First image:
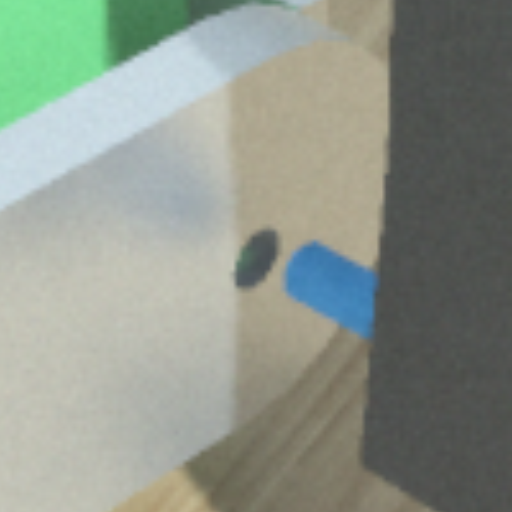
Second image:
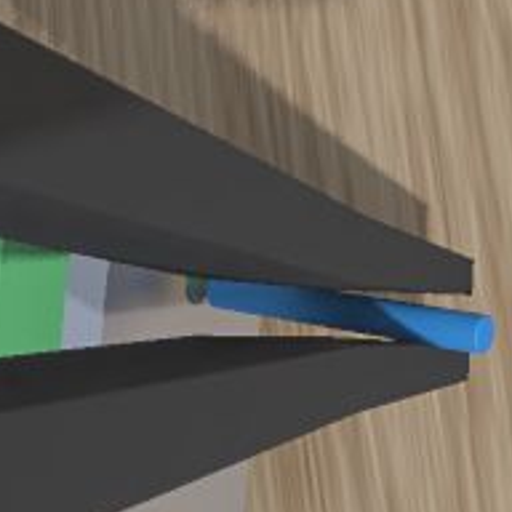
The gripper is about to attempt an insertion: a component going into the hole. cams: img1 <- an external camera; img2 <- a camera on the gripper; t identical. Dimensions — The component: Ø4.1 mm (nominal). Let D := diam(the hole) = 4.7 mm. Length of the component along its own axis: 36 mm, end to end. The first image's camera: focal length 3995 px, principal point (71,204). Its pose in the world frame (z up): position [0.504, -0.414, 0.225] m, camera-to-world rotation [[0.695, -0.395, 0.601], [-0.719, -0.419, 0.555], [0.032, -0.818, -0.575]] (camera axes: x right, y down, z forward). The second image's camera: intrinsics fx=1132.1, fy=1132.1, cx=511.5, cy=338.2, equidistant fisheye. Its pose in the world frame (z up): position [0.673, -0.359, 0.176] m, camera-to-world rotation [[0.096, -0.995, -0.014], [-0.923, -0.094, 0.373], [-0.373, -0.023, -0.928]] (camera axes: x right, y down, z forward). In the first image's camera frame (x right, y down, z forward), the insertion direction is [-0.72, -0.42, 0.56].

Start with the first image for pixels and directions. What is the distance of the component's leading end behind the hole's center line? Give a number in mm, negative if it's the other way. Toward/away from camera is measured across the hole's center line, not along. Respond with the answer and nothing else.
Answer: -1.3
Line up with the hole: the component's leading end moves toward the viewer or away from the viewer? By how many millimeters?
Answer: away, 1.3 mm
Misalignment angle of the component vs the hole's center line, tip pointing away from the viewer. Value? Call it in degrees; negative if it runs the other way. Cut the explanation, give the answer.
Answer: 5
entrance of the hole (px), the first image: (257,259)
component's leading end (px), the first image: (302,268)
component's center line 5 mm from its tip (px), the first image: (357,298)
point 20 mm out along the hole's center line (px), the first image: (487,390)
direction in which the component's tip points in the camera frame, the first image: [-0.68, -0.38, 0.63]
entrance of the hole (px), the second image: (196,285)
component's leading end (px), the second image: (216,290)
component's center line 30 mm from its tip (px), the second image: (435,326)
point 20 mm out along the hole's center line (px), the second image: (337,298)
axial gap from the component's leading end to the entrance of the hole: 4.3 mm
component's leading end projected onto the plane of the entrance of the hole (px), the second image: (188,287)
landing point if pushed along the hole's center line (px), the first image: (255,241)
